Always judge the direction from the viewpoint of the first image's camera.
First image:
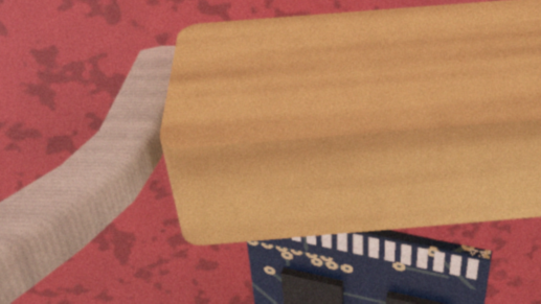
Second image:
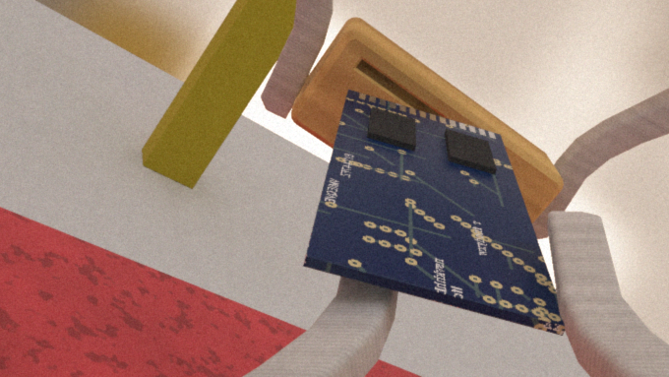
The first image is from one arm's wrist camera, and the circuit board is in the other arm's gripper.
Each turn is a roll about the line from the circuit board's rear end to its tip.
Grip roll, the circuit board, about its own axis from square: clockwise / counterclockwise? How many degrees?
19.8° counterclockwise
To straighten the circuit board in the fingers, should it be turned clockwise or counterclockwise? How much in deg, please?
19.8° clockwise
